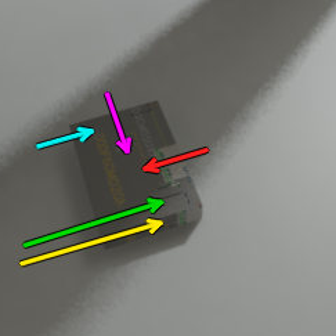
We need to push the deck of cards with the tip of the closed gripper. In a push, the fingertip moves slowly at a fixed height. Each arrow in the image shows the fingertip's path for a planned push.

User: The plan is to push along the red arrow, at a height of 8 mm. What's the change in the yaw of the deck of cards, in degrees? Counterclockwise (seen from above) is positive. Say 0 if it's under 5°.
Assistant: 0
